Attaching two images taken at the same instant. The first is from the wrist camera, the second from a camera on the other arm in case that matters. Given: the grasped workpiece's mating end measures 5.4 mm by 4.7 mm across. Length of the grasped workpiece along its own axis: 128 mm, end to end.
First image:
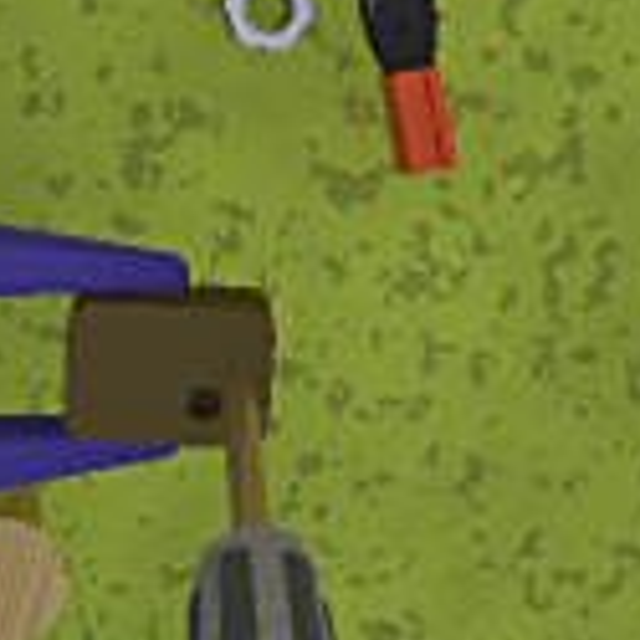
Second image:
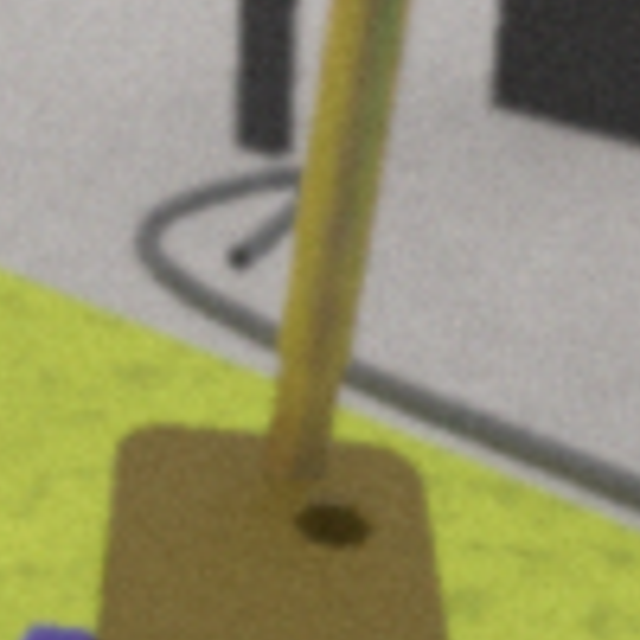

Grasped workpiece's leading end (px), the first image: (238, 393)
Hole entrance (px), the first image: (204, 405)
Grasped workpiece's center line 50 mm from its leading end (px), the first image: (249, 509)
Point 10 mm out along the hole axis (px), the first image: (204, 425)
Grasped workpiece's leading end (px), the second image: (295, 464)
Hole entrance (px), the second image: (333, 520)
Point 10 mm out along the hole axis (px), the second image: (355, 407)
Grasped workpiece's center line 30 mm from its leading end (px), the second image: (354, 99)
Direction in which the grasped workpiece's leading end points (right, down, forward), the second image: [-0.12, 0.78, 0.62]
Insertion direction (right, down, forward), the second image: [-0.13, 0.77, 0.62]
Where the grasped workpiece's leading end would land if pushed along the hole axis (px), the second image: (294, 474)
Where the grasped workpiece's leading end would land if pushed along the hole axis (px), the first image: (238, 391)

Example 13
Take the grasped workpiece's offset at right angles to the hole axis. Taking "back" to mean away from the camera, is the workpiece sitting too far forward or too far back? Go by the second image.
too far back

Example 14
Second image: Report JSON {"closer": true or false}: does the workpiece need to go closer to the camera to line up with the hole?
{"closer": true}

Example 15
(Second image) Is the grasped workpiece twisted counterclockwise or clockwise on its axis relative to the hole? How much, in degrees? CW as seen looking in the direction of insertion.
Hard to tell from this view: probably between 0.0° and 35.0° counterclockwise. I'd look again from closer, or from another side.

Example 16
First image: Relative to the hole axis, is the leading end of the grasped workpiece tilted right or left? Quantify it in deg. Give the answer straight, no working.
Left, 0.6°

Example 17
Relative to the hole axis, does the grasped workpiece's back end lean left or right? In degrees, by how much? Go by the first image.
Right, 0.6°
